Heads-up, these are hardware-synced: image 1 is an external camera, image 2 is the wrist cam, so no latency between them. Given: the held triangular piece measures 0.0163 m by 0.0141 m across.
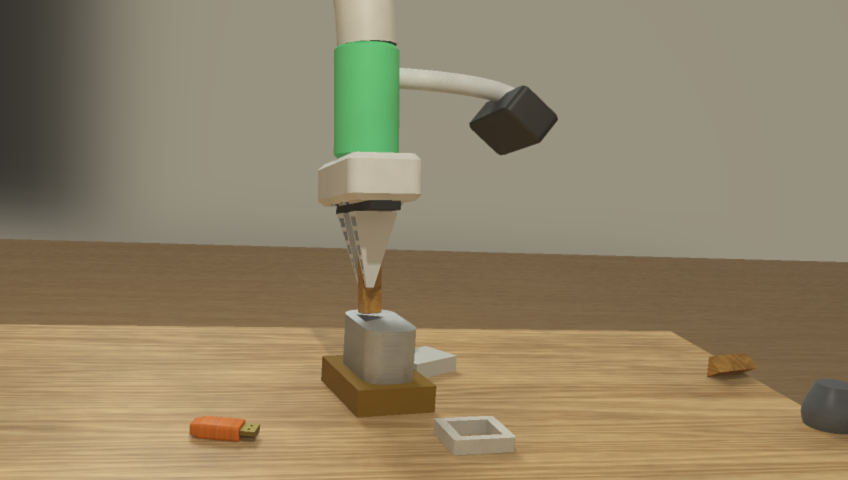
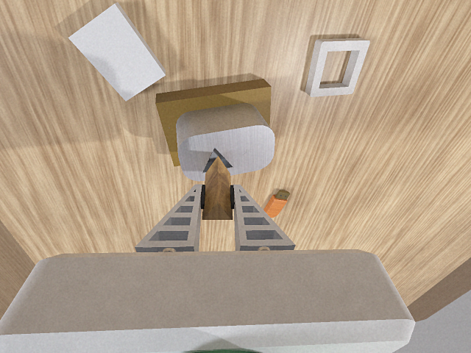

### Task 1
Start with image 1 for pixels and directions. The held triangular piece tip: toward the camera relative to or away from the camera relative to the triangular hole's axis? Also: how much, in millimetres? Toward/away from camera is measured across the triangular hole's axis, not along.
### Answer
toward, 0.5 mm
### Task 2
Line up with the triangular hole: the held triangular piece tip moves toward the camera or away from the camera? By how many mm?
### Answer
away, 0.5 mm
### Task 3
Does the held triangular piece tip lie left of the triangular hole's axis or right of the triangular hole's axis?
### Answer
left
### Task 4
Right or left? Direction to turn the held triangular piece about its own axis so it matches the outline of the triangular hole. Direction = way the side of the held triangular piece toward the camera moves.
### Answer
right
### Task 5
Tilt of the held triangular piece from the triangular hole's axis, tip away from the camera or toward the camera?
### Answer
toward
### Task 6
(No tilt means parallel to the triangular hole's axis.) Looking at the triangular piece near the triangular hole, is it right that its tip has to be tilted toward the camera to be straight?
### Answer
No
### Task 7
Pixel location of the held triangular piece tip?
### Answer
(367, 313)
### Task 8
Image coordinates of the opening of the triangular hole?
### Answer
(369, 317)
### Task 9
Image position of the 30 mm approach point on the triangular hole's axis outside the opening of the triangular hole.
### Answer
(371, 273)
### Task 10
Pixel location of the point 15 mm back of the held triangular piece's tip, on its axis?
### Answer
(367, 290)
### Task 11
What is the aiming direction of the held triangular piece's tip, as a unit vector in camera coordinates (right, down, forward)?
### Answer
[0.00, 1.00, -0.01]
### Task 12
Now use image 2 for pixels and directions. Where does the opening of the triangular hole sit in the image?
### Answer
(216, 163)
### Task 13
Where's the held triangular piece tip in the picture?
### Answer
(217, 167)
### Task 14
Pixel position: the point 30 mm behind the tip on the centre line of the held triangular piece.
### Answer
(217, 201)
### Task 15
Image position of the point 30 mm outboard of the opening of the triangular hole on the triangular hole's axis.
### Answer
(225, 194)
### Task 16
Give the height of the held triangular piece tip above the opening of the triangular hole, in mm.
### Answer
2.9 mm
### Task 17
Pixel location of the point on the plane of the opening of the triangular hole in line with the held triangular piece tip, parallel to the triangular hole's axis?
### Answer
(217, 164)
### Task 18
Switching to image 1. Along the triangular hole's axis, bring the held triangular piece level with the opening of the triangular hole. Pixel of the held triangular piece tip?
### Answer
(367, 317)
